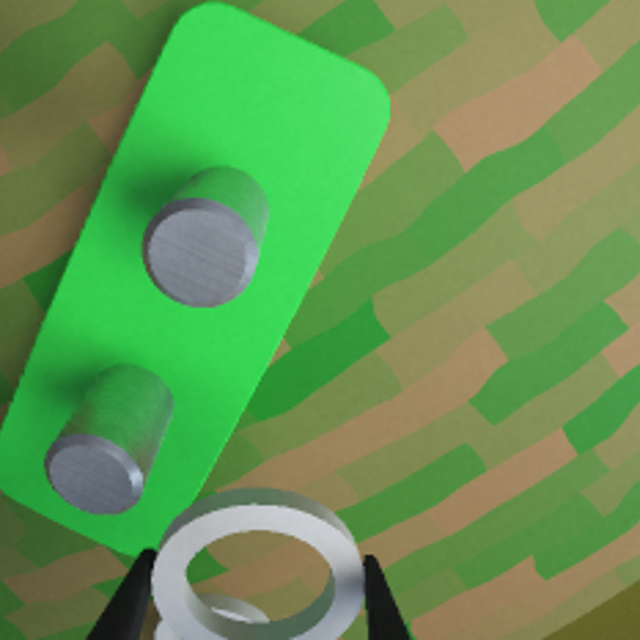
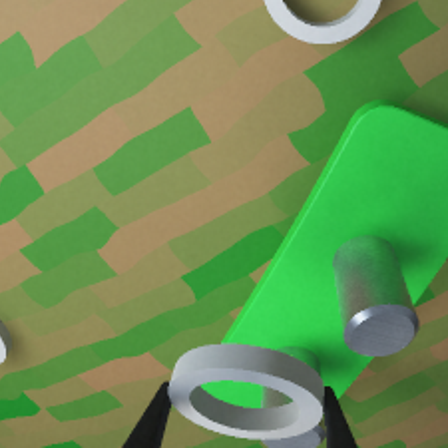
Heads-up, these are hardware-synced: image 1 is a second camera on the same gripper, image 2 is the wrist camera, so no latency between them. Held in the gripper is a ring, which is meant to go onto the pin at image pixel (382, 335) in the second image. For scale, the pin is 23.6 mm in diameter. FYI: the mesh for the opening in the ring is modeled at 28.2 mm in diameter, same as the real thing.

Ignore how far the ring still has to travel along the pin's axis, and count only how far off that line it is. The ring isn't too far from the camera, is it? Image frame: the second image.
No, it isn't.
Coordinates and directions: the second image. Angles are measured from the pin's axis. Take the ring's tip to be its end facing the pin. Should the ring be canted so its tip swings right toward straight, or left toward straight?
Left
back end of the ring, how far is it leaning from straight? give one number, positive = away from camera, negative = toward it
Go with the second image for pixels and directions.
+9°
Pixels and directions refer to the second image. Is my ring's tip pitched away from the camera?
No.
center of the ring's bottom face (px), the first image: (257, 569)
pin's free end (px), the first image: (90, 480)
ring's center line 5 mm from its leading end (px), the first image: (258, 582)
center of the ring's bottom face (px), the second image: (248, 383)
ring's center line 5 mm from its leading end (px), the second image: (246, 398)
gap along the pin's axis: 22.3 mm
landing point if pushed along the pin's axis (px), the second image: (252, 330)
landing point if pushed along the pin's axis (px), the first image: (264, 507)
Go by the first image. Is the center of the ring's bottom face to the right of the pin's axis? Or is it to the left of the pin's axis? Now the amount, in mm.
right, 38.4 mm
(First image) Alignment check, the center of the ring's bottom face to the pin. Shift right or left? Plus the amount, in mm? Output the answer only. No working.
left, 38.4 mm
